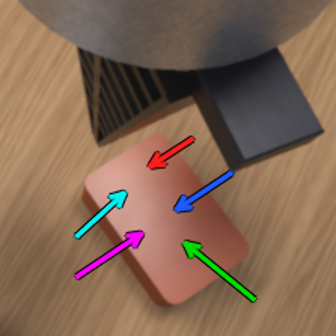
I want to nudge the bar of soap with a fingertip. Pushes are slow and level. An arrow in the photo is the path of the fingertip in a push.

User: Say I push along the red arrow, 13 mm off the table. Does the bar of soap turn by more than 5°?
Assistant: Yes.
